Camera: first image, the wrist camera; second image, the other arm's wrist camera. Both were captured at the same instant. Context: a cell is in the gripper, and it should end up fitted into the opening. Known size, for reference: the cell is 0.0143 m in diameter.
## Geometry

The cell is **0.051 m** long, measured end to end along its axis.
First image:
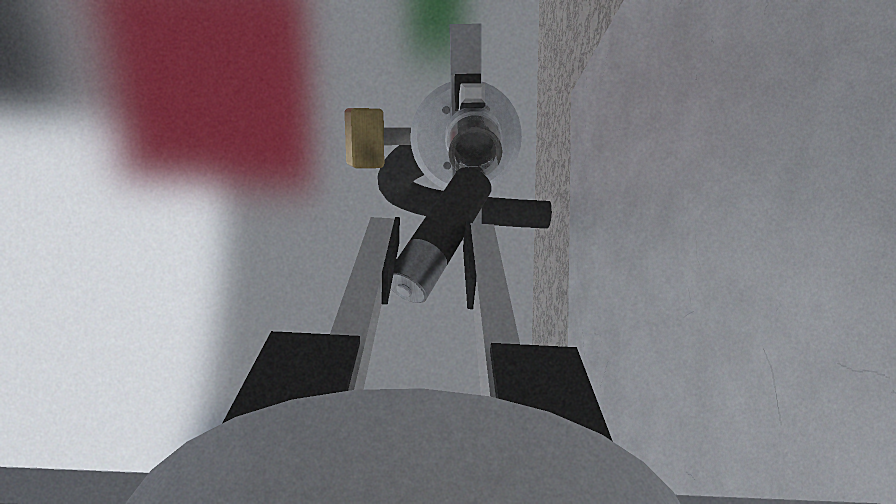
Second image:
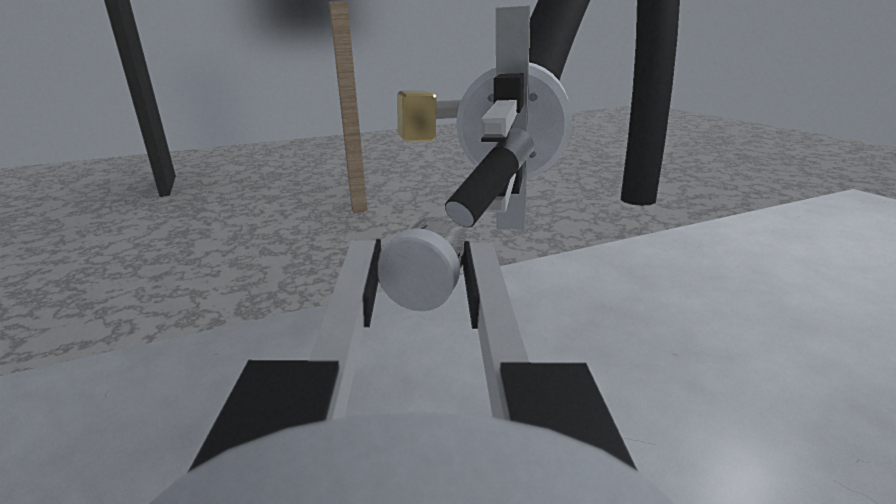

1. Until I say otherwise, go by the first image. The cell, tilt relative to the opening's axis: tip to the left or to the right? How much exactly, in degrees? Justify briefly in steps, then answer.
Tip at [473, 182]
50 mm back along its center line: [405, 288]
If it were straight, that would be at [481, 259]
The difference has a component of 83.2 px to the left
At about 3.5 px/mm, that's 83.2 / 3.5 = 23.8 mm
Its rear end leans asin(23.8 / 50) = 28° that way, so its tip points to the right
Answer: 28° right
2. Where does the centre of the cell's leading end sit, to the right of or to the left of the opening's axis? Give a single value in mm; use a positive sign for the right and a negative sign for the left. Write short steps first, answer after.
Tip at [473, 182], opening at [475, 153]
Gap along the axis ≈ 28.2 mm
Pushed straight in, it lands at [470, 153]
Its miss has a component of 4.9 px to the left
Scale that way ≈ 2.48 px/mm
Offset = 4.9 / 2.48 = 2.0 mm
Answer: -2.0
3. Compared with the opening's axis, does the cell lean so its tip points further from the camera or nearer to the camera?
Nearer
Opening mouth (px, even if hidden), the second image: [437, 246]
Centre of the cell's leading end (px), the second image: [459, 214]
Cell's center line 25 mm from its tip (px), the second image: [491, 175]
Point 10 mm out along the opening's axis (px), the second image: [445, 235]
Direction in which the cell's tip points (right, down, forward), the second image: [-0.55, 0.68, -0.48]
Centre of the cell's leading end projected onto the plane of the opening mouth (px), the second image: [437, 240]
